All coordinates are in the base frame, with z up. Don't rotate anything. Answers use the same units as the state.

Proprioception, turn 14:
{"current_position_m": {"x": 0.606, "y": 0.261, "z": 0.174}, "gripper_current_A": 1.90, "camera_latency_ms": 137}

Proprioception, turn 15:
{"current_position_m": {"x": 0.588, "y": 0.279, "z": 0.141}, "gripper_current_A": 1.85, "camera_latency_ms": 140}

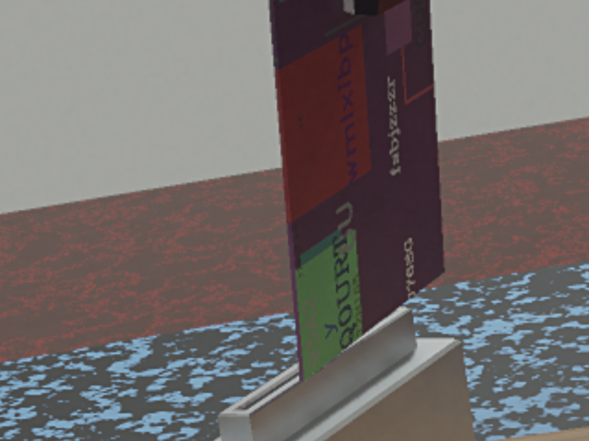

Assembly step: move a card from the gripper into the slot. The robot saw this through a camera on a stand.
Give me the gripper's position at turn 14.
{"x": 0.606, "y": 0.261, "z": 0.174}
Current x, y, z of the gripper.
{"x": 0.588, "y": 0.279, "z": 0.141}
